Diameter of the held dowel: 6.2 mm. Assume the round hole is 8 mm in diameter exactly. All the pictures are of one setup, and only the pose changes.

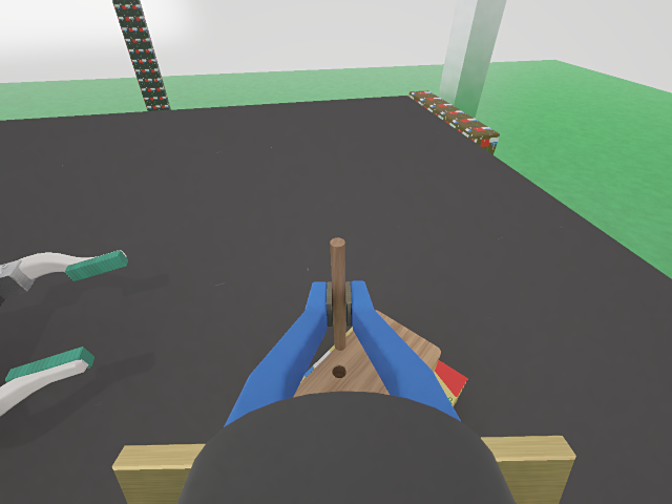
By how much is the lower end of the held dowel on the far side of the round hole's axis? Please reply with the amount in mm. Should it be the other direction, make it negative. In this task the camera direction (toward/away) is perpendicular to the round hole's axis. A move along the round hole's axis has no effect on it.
3

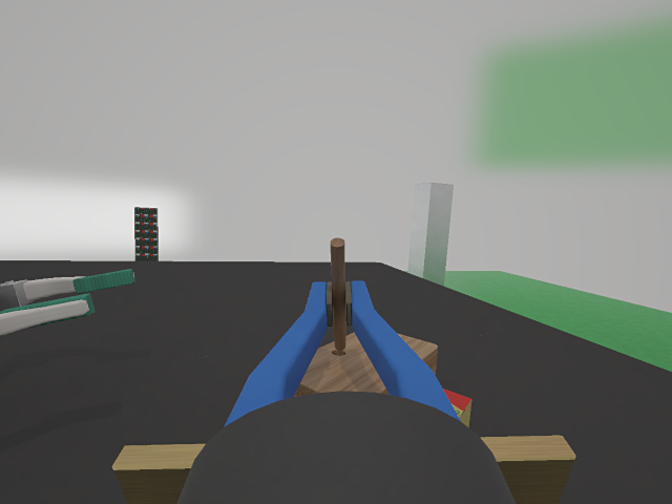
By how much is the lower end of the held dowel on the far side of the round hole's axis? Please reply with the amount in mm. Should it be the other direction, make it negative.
-6

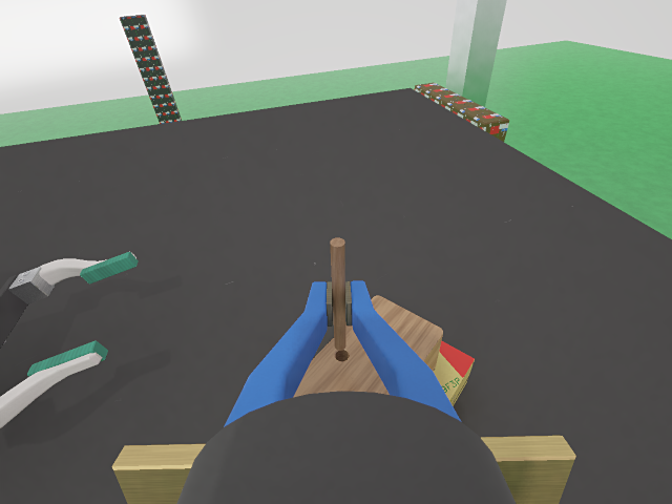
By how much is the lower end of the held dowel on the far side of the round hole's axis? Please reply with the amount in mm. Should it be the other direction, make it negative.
-5

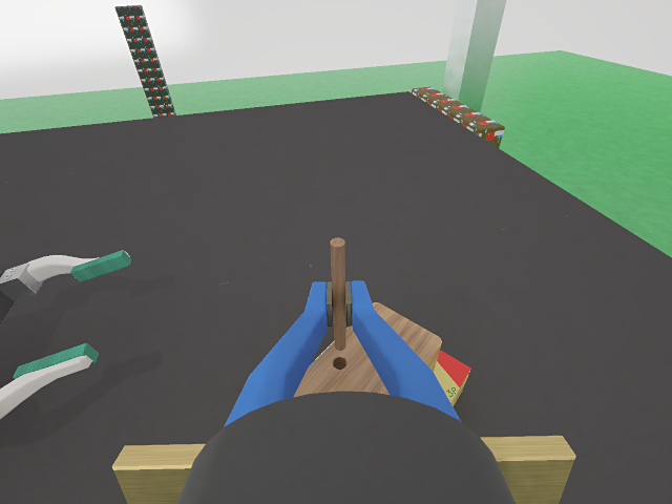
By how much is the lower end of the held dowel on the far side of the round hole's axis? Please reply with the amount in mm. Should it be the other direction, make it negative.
0

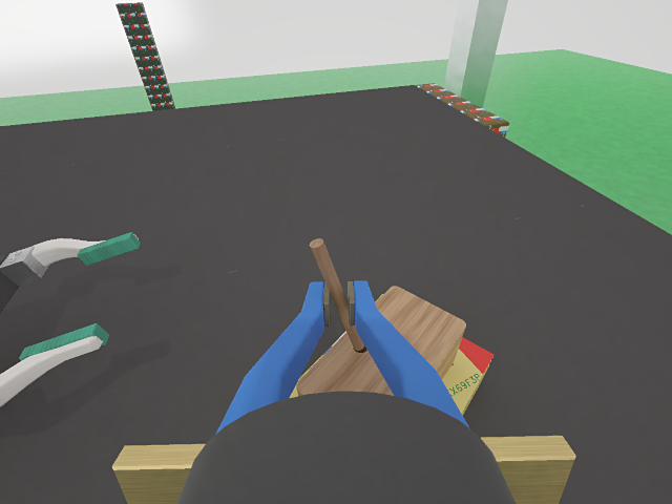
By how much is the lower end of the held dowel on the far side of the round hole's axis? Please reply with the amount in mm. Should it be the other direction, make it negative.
-2
